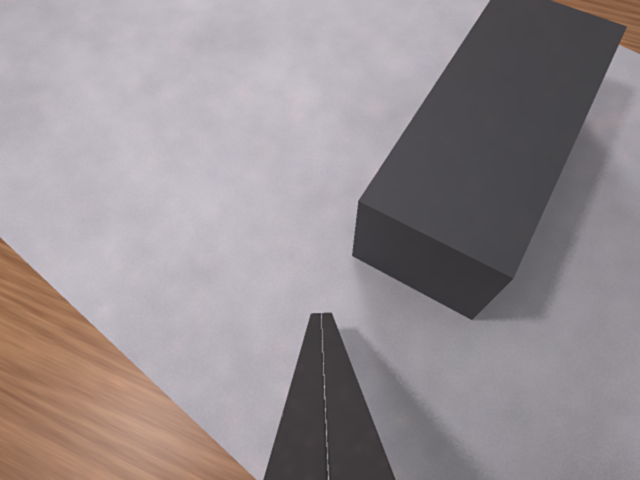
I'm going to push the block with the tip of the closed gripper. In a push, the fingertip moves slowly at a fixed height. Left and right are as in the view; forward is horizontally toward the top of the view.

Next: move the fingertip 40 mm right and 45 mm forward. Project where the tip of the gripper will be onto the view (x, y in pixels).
[416, 224]

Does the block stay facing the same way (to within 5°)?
Yes.

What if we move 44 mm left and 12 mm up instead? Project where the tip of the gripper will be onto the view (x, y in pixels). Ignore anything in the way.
[199, 320]
